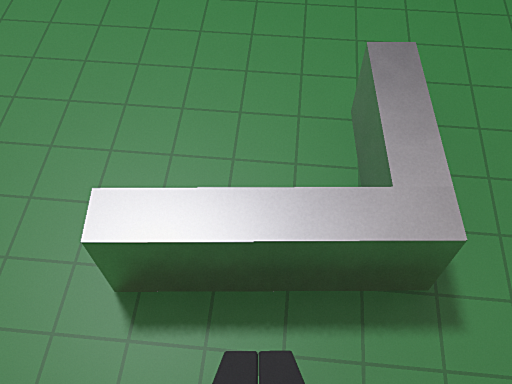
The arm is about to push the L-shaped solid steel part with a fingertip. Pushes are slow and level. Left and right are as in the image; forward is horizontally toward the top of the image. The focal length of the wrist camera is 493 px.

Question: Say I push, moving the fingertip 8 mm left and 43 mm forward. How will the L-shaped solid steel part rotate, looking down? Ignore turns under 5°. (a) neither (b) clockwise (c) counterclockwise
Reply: b

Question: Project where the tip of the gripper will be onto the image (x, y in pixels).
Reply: (232, 233)

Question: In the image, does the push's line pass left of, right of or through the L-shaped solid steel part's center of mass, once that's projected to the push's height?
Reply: Left of it
